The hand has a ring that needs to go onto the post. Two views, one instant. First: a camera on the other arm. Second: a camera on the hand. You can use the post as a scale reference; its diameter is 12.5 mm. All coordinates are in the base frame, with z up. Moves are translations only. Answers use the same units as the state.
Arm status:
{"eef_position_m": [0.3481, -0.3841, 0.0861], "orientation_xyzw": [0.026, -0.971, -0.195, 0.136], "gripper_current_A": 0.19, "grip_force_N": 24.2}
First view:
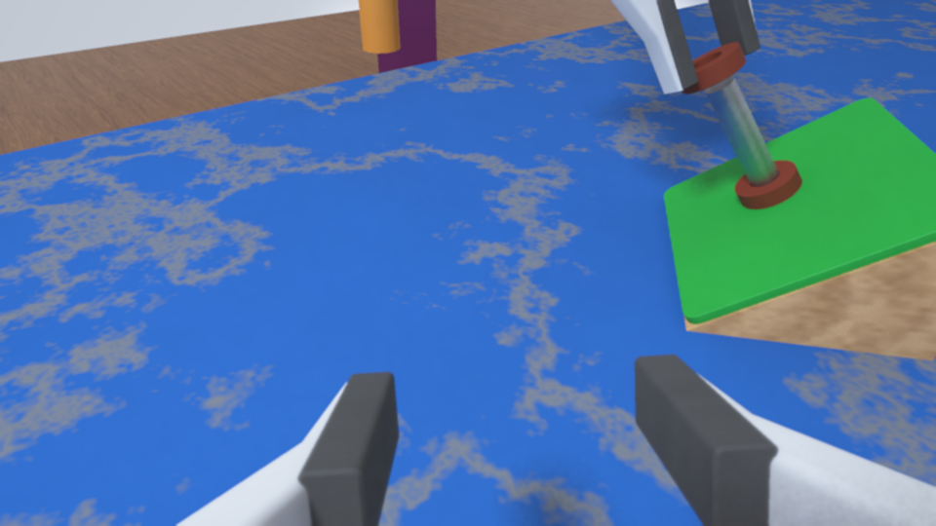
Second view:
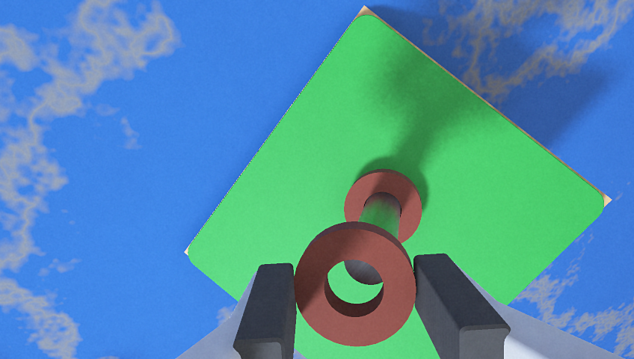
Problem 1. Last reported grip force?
24.2 N
